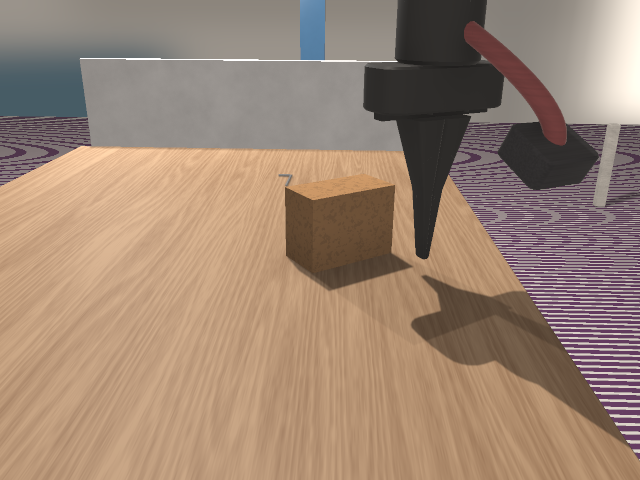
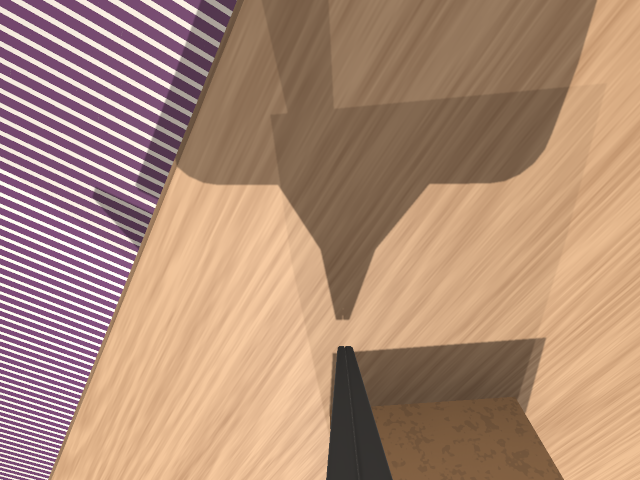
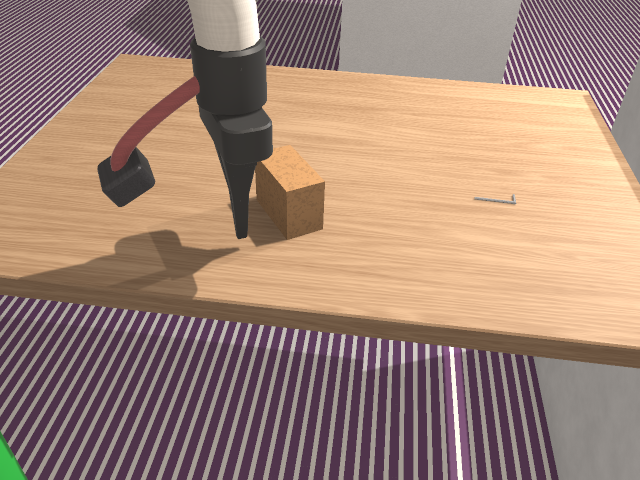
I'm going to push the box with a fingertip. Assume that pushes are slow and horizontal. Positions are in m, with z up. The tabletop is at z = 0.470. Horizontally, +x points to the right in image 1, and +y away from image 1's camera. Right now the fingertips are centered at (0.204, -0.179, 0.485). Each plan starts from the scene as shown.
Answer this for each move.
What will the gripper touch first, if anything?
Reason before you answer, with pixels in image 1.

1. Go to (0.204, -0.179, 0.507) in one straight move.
Path of the gripper's tip: (421, 257) to (423, 233)
Height above the table: 0.015 m to 0.037 m
Nothing is in the way.
Answer: Nothing

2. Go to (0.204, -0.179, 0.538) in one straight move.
Path of the gripper's tip: (421, 257) to (426, 197)
Height above the table: 0.015 m to 0.068 m
Nothing is in the way.
Answer: Nothing

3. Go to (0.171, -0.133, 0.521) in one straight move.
Path of the gripper's tip: (421, 257) to (379, 200)
Height above the table: 0.015 m to 0.051 m
After 0.050 m, a finger hits the box at (382, 187).
Answer: The box

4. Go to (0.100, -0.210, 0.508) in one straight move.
Path of the gripper's tip: (421, 257) to (296, 245)
Height above the table: 0.015 m to 0.038 m
Nothing is in the way.
Answer: Nothing
